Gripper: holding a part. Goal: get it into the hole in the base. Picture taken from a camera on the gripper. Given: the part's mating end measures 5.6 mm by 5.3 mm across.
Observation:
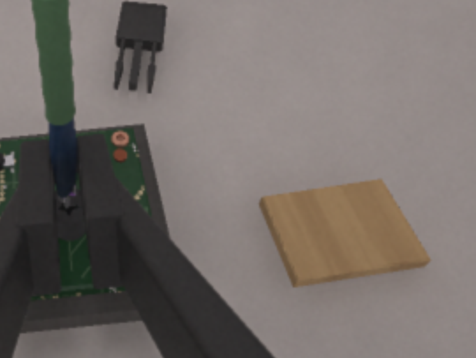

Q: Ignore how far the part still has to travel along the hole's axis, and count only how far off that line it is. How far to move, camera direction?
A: 1.2 mm toward the camera.
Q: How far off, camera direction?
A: 1.2 mm too far from the camera.
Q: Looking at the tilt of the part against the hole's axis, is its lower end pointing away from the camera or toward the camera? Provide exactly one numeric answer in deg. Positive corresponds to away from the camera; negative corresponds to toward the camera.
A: -1.1
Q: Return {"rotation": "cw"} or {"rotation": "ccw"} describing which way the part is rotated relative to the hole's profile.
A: {"rotation": "cw"}
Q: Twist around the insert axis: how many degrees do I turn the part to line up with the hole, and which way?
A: 25.4°, counterclockwise
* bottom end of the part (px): (68, 201)
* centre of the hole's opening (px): (68, 205)
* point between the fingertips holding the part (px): (65, 167)
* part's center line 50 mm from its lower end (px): (58, 96)
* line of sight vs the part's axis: 28.7°
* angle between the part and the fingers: 61.1°
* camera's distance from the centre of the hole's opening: 17.5 cm
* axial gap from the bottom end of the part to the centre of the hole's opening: 0.2 mm
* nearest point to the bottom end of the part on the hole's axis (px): (68, 205)
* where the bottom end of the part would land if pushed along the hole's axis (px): (68, 201)
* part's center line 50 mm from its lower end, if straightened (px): (58, 99)
